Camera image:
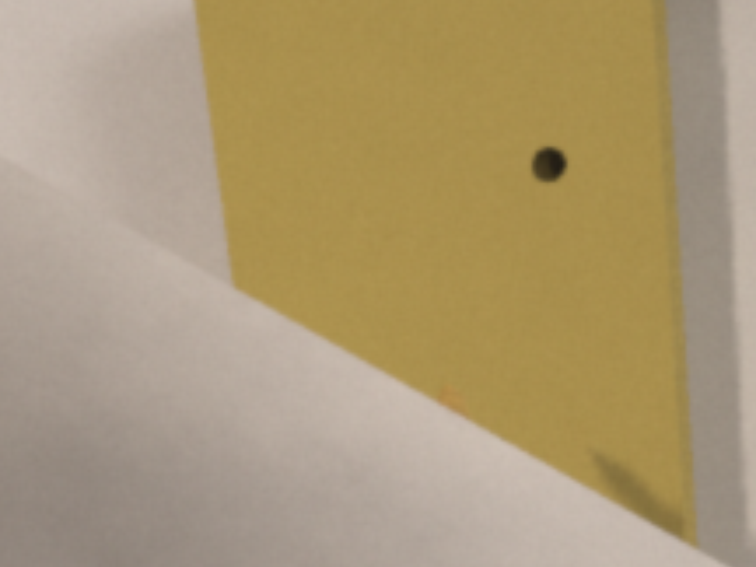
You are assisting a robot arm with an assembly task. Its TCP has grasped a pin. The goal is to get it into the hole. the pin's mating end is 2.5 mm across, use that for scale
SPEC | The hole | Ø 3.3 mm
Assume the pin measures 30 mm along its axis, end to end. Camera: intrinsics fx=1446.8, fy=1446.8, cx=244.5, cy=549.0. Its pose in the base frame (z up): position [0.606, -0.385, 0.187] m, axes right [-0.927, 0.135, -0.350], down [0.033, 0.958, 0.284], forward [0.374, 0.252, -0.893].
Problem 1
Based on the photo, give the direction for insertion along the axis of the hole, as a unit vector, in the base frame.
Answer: [0.00, 0.00, -1.00]
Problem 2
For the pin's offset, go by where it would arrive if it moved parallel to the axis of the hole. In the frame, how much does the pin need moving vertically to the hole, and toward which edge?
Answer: 17.0 mm, toward the top edge
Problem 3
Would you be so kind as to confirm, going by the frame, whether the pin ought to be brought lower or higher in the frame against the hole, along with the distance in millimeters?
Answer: Higher, 17.0 mm
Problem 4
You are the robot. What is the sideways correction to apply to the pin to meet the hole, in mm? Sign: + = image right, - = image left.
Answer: +3.8 mm
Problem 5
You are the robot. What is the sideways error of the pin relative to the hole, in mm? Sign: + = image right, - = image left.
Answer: -3.8 mm
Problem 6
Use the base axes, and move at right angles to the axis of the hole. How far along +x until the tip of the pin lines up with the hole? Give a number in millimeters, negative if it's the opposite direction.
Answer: -6.2
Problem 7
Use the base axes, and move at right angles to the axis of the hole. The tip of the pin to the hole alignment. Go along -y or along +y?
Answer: -y
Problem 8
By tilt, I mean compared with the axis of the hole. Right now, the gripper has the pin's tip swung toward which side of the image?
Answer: Left
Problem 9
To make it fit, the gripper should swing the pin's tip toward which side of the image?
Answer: Right
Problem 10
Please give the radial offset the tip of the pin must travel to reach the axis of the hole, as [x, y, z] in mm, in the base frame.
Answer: [-6.2, -16.3, 0.0]
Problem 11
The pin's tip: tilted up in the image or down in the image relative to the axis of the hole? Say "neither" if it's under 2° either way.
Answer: Up
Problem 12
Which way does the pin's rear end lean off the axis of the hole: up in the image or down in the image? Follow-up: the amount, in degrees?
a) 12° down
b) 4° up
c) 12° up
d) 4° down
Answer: a
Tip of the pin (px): [446, 385]
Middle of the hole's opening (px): [548, 164]
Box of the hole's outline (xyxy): [531, 146, 566, 182]
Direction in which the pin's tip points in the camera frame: [0.02, -0.50, 0.87]
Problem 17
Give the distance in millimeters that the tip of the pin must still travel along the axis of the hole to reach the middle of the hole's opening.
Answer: Can't tell exactly when looking along the axis: roughly 17 to 32 mm. A look from the side would help.
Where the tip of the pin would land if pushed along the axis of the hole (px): [498, 343]
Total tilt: 22°
